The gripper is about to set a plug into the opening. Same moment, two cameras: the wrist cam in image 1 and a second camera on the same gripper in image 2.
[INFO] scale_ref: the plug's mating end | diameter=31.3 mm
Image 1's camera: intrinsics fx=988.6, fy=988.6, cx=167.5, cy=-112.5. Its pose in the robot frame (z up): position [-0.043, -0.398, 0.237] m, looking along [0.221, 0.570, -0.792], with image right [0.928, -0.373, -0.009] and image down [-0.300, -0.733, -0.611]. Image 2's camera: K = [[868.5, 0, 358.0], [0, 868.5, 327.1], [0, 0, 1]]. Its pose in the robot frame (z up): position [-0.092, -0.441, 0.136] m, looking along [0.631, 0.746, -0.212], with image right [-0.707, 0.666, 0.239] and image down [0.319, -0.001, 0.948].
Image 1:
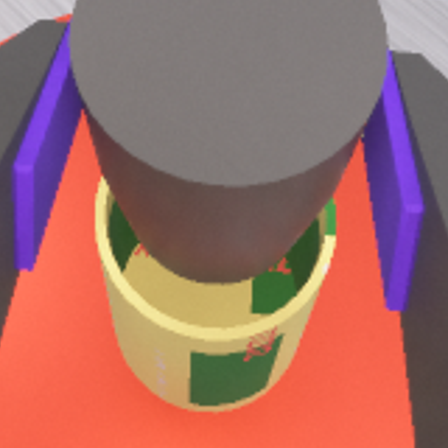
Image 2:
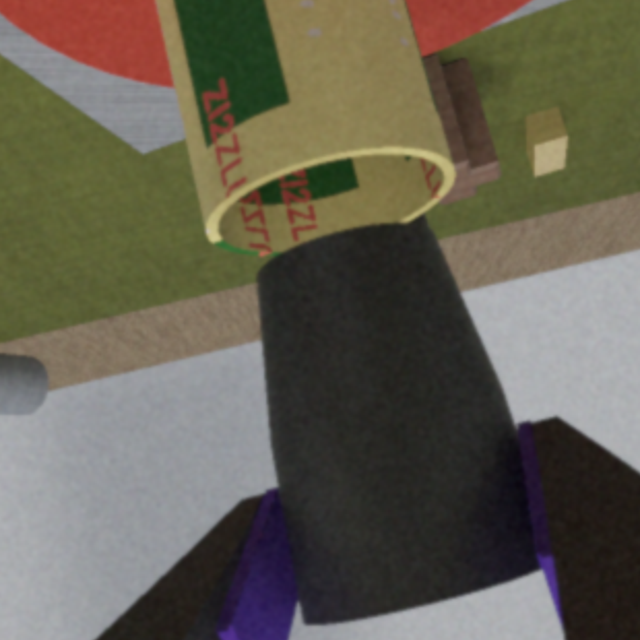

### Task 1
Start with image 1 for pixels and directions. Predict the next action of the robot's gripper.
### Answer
It's lined up and straight, so guide it straight in.
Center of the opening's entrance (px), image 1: (215, 211)
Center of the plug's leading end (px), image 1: (215, 192)
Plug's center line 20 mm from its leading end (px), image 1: (220, 131)
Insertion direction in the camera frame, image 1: [0.01, 0.61, 0.79]
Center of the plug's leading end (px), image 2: (346, 259)
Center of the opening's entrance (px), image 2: (332, 208)
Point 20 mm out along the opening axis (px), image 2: (366, 344)
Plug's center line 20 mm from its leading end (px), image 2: (382, 399)
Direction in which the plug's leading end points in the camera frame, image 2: [-0.24, -0.95, 0.21]
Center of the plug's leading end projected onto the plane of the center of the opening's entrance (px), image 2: (333, 207)
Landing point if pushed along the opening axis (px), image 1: (214, 211)
